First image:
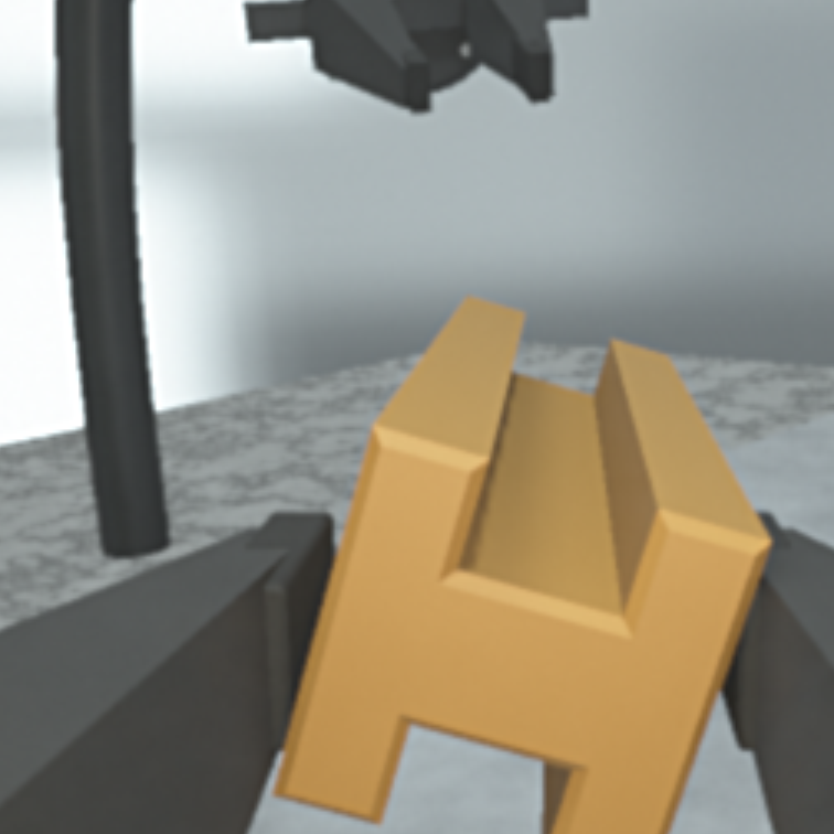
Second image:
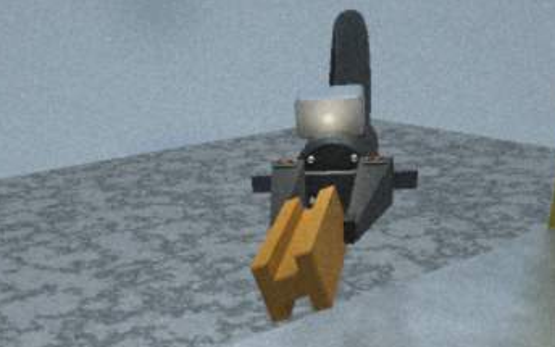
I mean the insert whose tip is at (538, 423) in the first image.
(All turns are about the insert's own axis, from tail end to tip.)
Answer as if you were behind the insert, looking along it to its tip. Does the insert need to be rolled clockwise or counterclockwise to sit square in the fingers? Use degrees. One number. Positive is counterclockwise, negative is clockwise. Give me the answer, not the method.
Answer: 16.8
